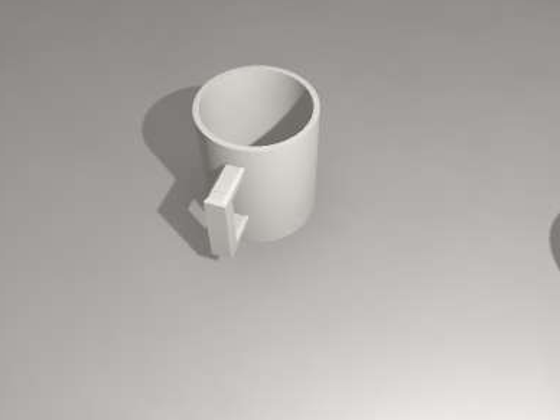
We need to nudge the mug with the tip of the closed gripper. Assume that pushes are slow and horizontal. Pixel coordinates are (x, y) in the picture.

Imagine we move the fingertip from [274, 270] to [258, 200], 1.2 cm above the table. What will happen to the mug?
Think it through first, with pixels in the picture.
In the picture, it goes mostly up.
The center of mass is at [255, 168]. Projected to the push's height, it's at [257, 192].
The push's line passes through the center of mass.
Pushing up, through the center of mass, slides it with almost no turn.
Answer: It slides along with almost no turn.
